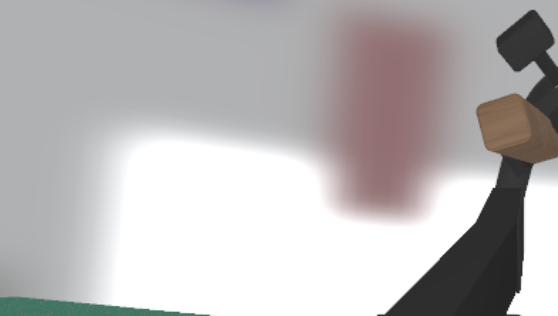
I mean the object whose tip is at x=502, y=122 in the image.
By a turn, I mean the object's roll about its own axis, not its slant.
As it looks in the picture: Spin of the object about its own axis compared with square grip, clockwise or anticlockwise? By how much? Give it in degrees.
clockwise, 17 degrees
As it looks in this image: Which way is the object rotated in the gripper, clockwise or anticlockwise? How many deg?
clockwise, 17 degrees
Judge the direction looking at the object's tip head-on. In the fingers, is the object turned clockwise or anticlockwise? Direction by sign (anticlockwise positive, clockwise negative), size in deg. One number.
-17
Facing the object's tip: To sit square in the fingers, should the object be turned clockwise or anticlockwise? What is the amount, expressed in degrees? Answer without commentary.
anticlockwise, 17 degrees
